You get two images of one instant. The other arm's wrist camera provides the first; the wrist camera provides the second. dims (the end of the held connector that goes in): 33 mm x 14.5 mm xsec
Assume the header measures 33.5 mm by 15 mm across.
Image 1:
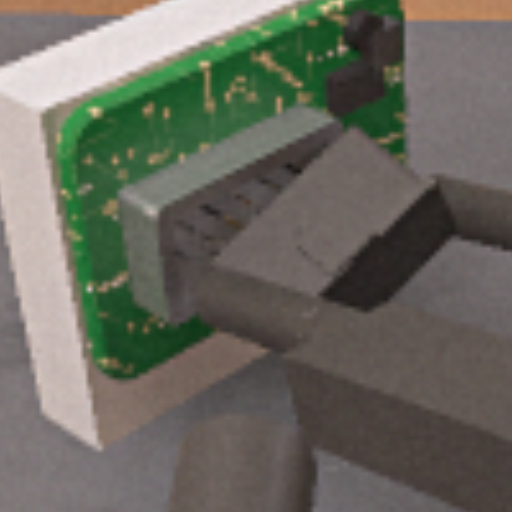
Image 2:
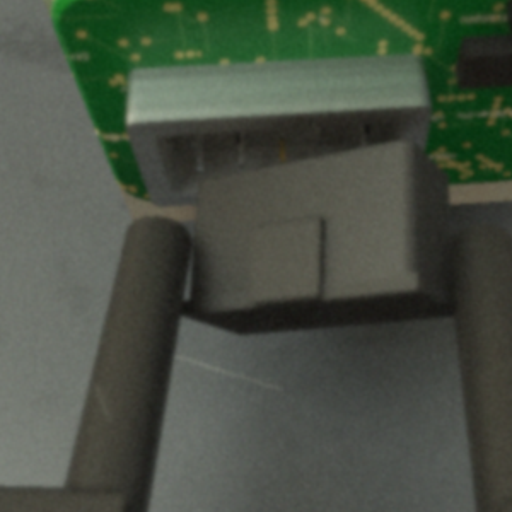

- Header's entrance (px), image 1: [257, 221]
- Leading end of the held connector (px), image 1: [295, 215]
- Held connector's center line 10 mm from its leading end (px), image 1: [334, 248]
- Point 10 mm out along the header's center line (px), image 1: [300, 243]
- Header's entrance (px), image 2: [282, 160]
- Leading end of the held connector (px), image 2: [321, 178]
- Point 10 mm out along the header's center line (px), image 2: [286, 222]
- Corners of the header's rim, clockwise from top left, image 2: [153, 136], [405, 121], [396, 181], [171, 195]
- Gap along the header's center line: 3.6 mm
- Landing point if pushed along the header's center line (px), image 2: [319, 157]
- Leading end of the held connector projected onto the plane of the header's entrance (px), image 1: [280, 208]
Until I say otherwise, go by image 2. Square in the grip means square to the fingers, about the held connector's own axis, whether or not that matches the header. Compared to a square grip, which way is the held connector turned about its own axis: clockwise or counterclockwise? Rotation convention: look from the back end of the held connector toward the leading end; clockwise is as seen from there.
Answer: Counterclockwise
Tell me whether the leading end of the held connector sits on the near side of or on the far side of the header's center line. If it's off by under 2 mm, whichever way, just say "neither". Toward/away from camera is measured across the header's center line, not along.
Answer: neither
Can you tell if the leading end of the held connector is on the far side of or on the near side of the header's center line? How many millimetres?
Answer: 0.0 mm
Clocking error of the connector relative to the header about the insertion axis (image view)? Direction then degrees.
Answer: CCW 29 deg
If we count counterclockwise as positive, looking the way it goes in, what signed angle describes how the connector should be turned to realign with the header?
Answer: -29°
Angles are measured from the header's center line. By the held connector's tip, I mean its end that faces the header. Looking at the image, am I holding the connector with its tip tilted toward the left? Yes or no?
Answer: No
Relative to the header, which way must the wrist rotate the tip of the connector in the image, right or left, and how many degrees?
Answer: Left, 6 degrees
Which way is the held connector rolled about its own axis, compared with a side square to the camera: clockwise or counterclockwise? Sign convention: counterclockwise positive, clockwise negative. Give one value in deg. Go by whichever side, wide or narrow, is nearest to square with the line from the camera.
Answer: 29
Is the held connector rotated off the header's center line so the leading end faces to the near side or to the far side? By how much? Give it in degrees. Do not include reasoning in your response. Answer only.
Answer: 10° to the near side
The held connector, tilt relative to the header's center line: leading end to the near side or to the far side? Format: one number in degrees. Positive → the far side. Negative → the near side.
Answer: -10
